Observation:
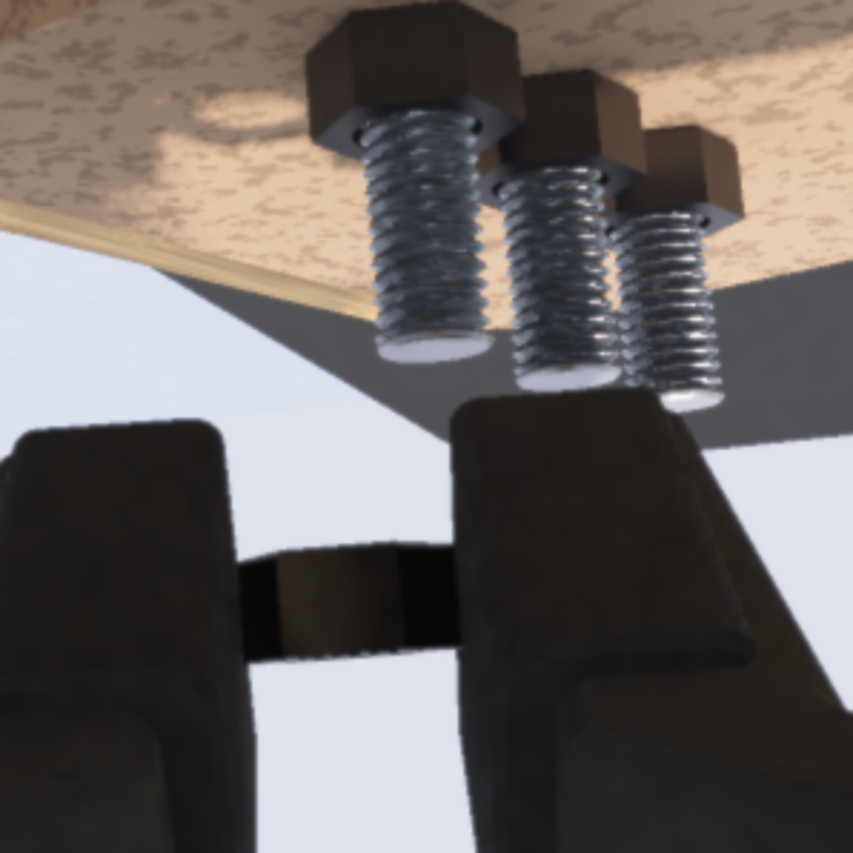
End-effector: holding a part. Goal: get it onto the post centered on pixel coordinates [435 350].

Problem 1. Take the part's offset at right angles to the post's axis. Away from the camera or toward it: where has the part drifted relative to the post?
Toward it

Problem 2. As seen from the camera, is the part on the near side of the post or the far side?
near

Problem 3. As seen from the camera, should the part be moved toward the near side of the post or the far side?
far

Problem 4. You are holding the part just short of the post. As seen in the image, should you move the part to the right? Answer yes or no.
Yes

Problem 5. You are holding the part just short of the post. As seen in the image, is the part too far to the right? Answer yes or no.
No
